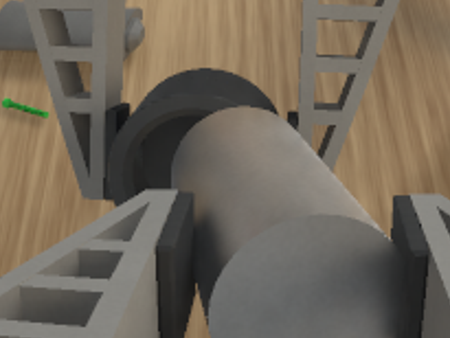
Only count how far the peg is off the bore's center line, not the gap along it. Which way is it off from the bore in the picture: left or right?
Right

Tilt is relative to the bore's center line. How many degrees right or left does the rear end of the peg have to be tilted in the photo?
12.9° left.

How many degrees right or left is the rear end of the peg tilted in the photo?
12.9° right.

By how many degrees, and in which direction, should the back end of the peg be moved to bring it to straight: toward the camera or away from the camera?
4.1°, away from the camera

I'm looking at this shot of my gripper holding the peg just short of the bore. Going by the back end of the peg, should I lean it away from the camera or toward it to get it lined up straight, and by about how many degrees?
Away from the camera, 4.1°

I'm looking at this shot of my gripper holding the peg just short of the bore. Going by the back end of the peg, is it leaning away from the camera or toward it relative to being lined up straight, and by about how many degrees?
Toward the camera, 4.1°

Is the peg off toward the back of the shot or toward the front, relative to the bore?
Toward the front

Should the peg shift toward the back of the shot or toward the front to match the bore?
Toward the back

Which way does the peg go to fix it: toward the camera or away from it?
Away from the camera, 8.2 mm.
